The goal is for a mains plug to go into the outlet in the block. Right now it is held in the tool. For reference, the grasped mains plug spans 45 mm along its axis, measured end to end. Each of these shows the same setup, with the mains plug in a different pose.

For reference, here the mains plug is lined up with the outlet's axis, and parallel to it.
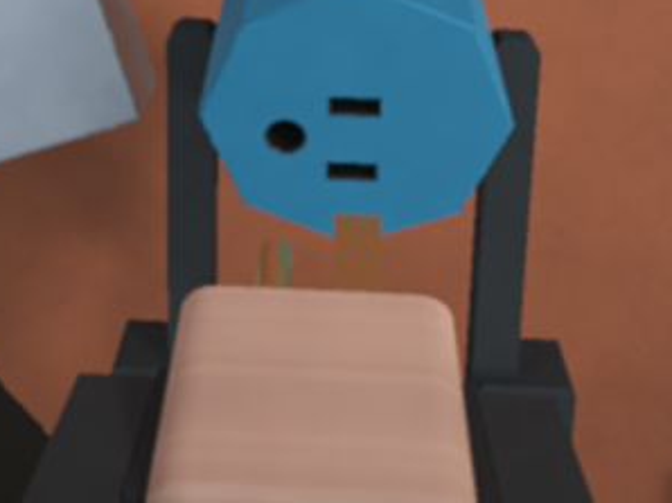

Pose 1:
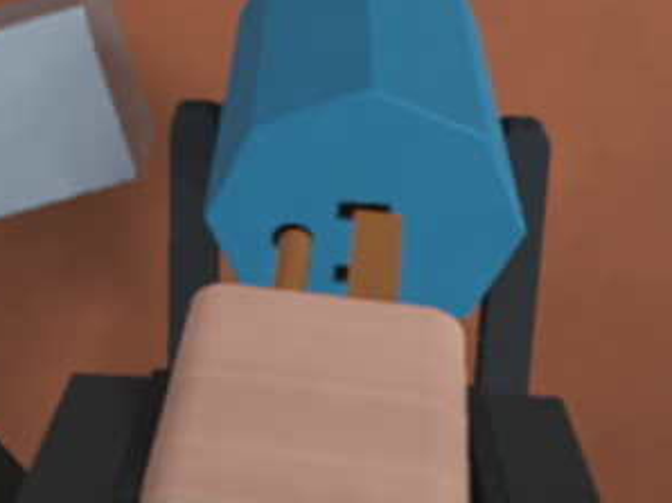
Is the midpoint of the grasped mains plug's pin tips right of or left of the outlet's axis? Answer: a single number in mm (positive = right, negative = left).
1
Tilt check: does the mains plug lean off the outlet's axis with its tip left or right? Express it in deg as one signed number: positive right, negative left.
5.1
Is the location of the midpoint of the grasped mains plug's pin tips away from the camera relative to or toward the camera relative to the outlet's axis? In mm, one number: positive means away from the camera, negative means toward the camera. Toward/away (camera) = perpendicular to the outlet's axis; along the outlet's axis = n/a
-15
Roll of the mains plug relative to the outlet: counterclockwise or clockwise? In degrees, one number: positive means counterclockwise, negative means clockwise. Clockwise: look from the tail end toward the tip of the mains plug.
0.8
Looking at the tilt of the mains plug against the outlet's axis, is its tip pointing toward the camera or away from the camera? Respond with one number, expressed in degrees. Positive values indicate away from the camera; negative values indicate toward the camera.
-3.9
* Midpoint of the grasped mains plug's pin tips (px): (339, 244)

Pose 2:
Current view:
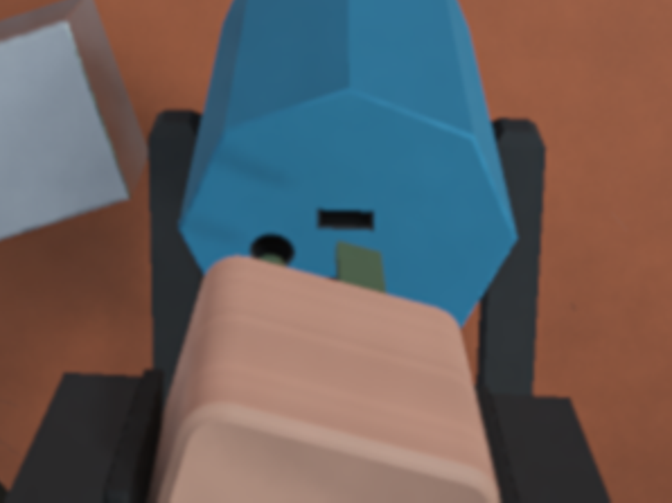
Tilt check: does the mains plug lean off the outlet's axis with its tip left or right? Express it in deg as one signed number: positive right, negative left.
-1.7
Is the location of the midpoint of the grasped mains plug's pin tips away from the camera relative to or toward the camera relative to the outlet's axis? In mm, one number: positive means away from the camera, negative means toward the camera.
-4
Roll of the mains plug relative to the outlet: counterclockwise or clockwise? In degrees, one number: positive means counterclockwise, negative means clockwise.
-15.8
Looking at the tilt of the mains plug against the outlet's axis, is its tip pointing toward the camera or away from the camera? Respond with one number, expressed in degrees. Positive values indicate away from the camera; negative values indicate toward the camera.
10.1
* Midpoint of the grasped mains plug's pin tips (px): (309, 279)

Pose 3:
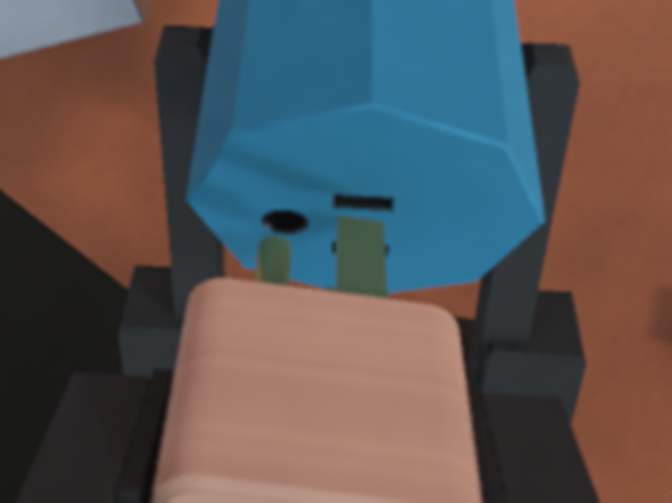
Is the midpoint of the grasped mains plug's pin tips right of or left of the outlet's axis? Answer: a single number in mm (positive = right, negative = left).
-1
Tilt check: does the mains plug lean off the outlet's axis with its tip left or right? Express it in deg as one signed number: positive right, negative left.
-0.9
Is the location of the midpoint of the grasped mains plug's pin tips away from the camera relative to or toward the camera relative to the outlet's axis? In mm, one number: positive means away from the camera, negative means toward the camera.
-2
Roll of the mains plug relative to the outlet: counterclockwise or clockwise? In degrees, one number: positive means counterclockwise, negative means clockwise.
-6.1
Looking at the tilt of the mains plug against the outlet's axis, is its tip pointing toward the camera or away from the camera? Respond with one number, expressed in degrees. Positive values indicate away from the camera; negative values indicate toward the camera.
18.4
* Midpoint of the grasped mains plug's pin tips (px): (316, 251)
